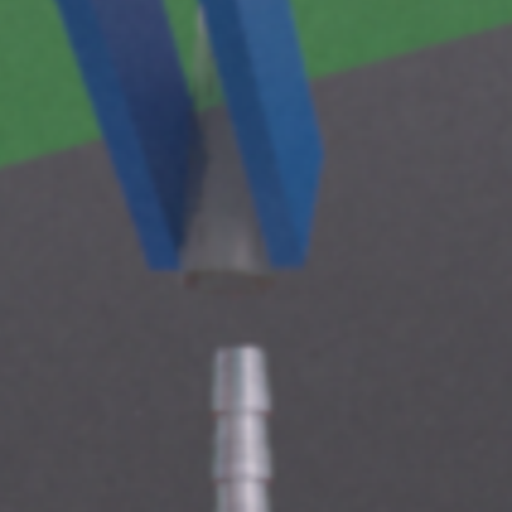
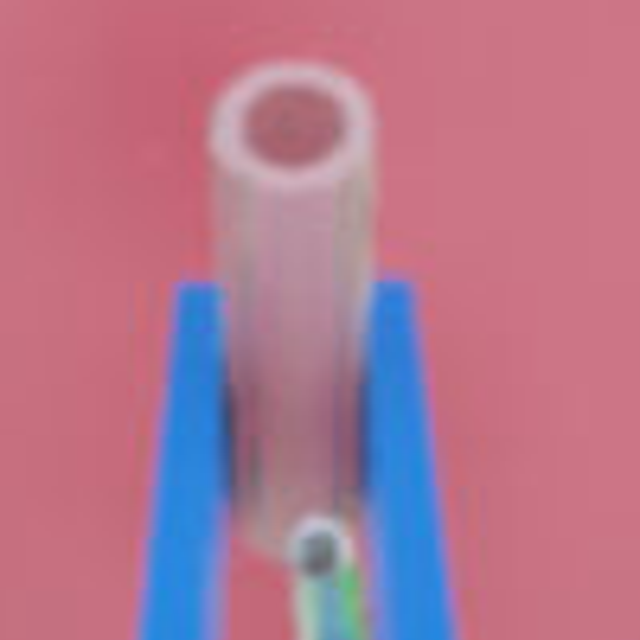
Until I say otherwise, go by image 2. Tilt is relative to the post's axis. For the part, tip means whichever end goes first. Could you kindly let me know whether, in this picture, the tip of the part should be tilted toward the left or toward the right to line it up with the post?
The tip should be tilted toward the right.

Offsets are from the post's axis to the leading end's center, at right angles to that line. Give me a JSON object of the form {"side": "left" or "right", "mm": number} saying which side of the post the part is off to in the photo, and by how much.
{"side": "left", "mm": 1.2}

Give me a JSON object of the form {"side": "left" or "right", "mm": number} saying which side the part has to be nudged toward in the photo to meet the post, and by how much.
{"side": "right", "mm": 1.2}
